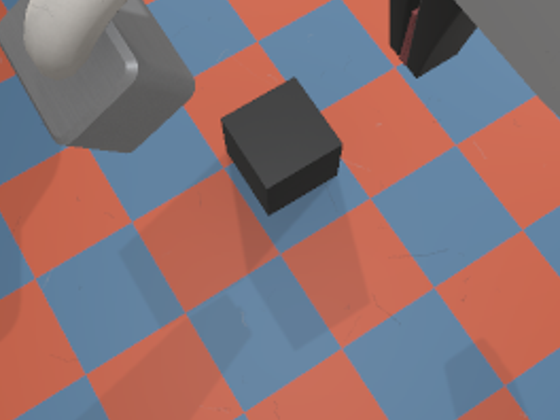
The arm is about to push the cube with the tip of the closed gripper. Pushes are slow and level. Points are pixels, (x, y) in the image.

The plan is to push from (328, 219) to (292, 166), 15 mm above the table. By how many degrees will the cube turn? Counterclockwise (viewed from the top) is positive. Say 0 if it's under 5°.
0
